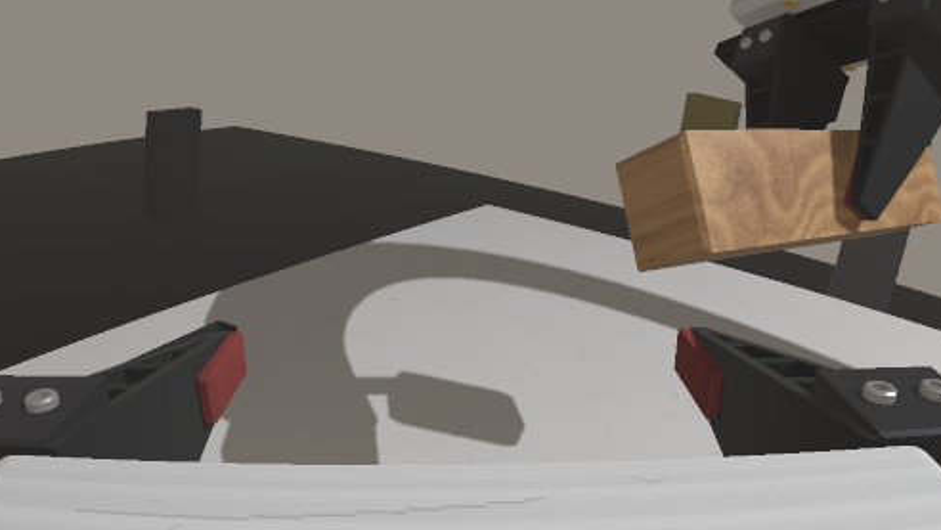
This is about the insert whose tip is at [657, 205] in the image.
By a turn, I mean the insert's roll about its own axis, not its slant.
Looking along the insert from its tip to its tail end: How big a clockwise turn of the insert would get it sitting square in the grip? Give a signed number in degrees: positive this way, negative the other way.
7
